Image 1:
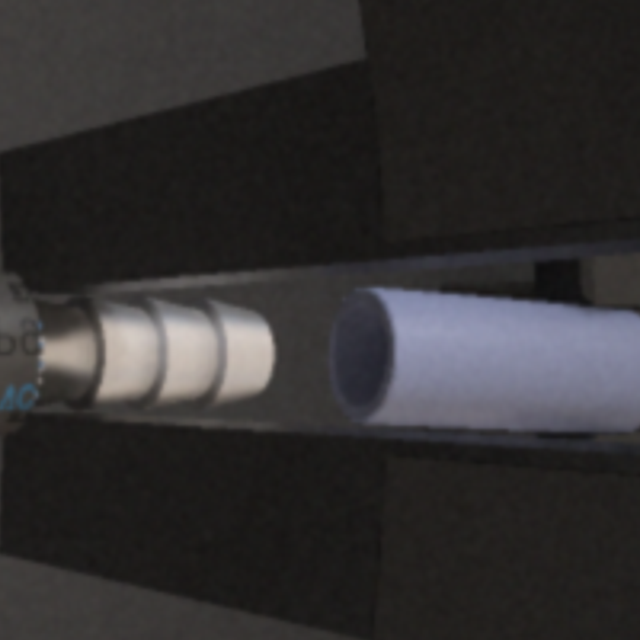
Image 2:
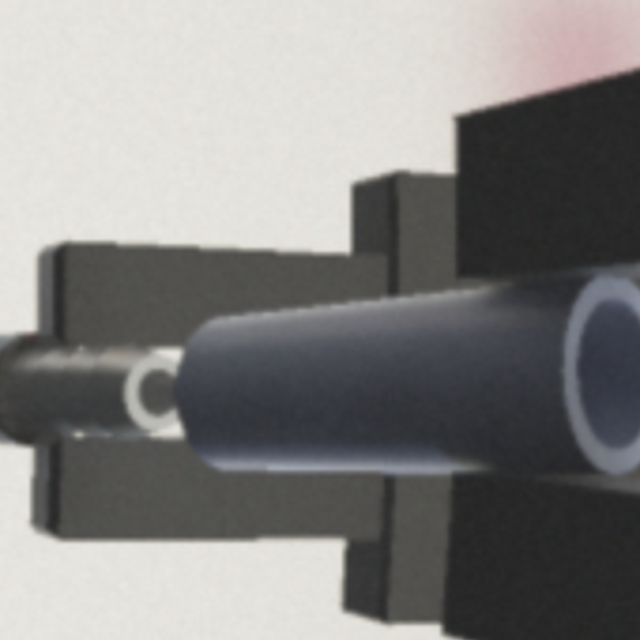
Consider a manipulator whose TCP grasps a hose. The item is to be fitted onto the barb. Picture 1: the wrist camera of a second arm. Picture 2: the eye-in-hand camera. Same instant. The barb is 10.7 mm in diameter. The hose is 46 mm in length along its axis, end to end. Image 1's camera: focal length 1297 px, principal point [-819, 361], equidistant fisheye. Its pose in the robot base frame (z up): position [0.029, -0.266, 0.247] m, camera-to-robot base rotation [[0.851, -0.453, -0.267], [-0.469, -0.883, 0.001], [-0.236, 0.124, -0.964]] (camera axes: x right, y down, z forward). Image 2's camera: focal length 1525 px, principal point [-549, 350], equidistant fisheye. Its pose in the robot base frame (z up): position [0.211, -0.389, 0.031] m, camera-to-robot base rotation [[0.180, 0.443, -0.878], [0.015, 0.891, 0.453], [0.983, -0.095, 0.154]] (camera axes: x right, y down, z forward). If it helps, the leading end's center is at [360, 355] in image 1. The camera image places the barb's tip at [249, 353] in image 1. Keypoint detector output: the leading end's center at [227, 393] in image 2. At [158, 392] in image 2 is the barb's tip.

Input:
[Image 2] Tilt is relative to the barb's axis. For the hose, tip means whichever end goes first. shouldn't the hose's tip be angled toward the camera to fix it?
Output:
no

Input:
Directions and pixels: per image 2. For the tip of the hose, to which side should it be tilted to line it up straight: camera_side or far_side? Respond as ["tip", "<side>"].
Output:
["tip", "far_side"]

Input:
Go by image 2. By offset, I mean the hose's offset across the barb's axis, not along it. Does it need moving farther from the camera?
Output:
Yes.

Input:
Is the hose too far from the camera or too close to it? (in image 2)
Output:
Too close to the camera, by 4 mm.

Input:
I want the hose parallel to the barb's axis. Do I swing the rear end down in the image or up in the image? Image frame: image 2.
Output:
down

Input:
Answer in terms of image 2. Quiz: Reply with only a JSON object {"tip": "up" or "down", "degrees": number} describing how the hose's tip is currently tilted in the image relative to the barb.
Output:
{"tip": "down", "degrees": 2}

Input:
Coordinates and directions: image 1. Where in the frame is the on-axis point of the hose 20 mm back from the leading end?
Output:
[484, 363]

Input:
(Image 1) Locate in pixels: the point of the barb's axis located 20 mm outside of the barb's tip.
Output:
[380, 354]

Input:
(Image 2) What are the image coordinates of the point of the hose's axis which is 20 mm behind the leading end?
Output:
[374, 386]

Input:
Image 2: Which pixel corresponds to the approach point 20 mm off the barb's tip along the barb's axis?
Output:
[258, 394]

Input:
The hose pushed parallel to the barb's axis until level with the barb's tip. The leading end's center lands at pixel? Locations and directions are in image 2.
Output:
[128, 391]

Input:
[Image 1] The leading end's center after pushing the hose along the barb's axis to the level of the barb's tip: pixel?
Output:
[228, 354]

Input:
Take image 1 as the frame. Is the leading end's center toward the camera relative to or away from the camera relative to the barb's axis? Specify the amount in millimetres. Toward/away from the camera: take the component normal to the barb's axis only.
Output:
4 mm away
